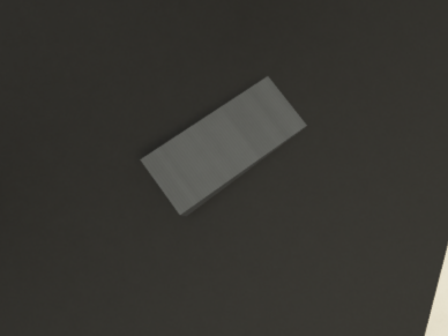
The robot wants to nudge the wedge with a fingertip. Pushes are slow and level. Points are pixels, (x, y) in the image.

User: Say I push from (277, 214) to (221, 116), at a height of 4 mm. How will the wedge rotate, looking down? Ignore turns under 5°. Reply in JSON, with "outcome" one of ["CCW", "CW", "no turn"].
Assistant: {"outcome": "CCW"}
